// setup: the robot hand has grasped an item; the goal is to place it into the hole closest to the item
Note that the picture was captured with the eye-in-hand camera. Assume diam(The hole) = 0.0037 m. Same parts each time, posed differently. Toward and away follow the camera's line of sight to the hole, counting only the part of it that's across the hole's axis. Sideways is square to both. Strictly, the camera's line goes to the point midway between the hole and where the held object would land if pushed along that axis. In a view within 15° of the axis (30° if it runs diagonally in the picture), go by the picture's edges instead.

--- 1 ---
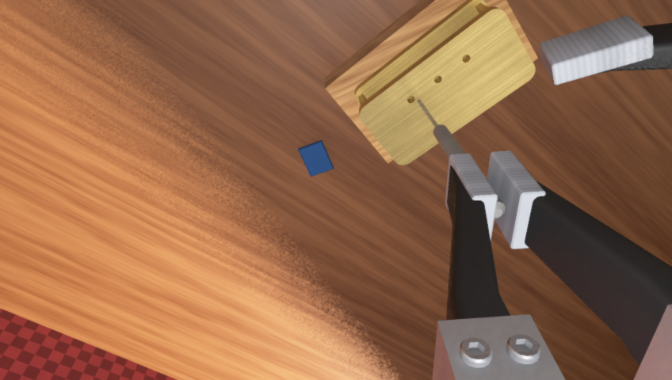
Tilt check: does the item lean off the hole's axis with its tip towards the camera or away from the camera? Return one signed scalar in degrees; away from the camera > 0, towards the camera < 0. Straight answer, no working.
0
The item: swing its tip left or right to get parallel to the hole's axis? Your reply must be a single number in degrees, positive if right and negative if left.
2
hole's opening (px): (410, 99)

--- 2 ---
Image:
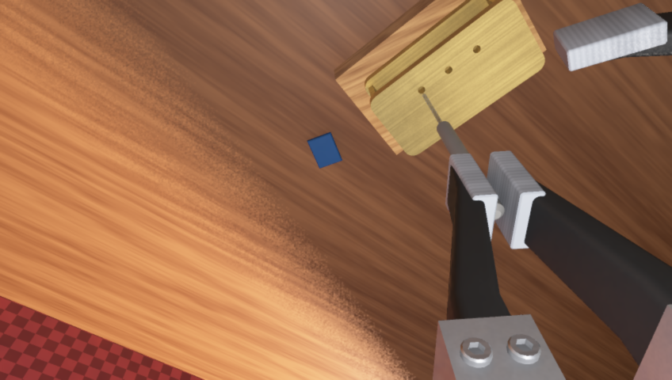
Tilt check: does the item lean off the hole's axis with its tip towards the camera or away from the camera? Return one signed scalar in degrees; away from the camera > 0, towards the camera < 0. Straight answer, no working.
0
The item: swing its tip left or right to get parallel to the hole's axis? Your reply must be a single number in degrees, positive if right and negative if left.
0
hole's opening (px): (421, 90)

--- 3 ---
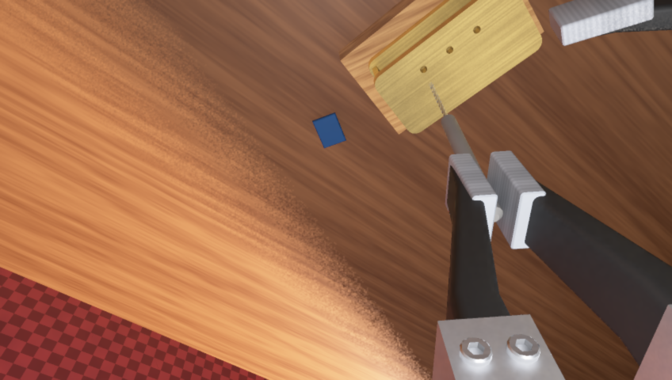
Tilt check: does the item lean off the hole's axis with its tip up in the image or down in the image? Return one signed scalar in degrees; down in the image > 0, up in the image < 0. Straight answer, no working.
-3
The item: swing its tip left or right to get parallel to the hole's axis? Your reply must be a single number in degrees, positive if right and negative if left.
-2
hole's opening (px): (423, 69)

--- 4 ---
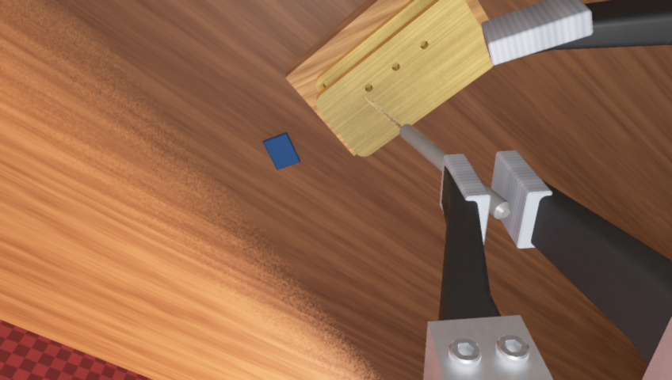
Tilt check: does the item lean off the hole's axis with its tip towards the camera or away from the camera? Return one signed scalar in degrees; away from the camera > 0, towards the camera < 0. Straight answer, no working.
-6
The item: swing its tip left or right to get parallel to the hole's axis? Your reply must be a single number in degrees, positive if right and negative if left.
17
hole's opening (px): (368, 87)

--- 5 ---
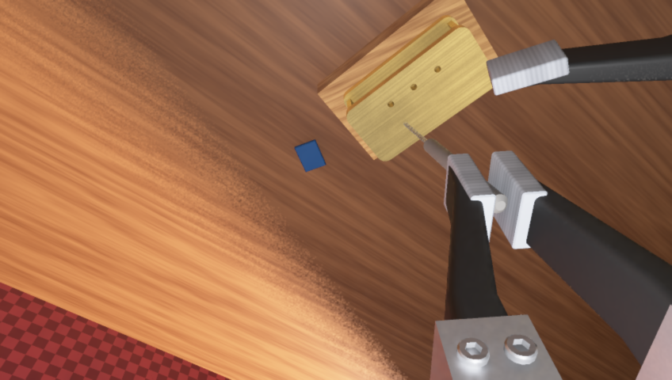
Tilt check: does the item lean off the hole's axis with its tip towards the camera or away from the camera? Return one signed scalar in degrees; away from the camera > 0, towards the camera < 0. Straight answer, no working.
6
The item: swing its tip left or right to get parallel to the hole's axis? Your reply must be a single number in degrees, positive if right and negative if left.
9
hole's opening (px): (390, 104)

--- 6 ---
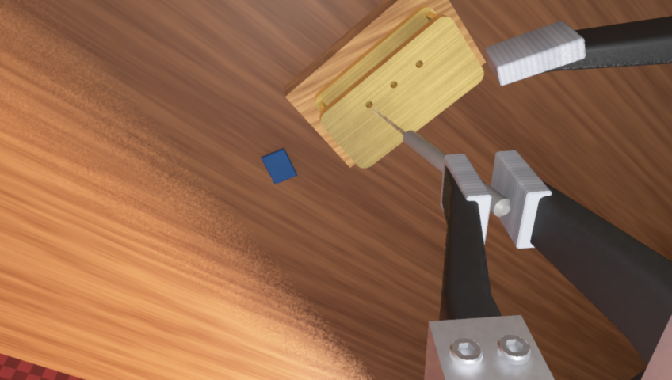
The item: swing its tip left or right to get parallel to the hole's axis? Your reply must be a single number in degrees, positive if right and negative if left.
10
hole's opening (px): (369, 104)

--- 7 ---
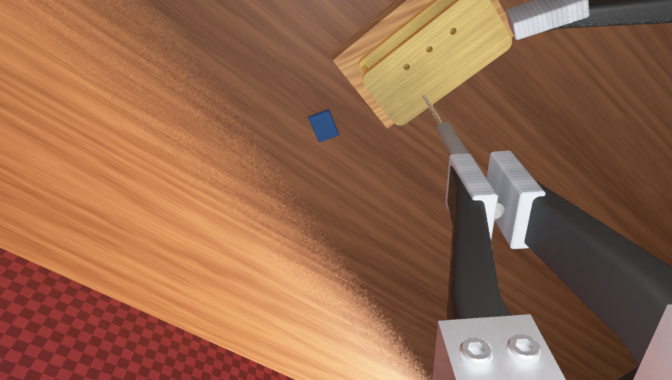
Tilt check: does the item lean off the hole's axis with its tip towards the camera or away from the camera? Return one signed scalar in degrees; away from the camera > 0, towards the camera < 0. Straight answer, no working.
0
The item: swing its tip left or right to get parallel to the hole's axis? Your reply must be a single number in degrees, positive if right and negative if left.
0
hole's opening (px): (406, 67)

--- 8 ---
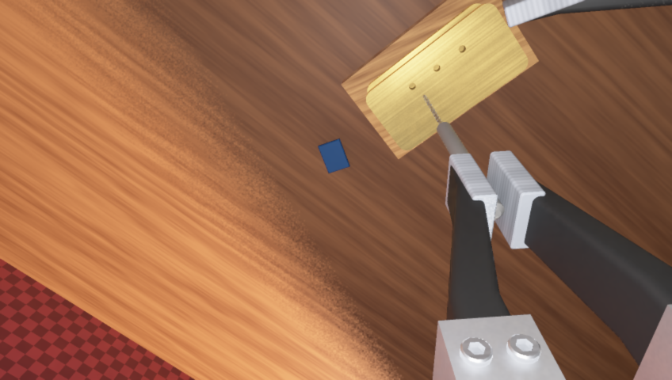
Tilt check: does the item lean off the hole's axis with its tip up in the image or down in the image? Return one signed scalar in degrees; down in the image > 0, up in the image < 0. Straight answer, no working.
-9
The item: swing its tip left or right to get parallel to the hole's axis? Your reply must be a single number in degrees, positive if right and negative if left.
7
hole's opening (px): (412, 86)
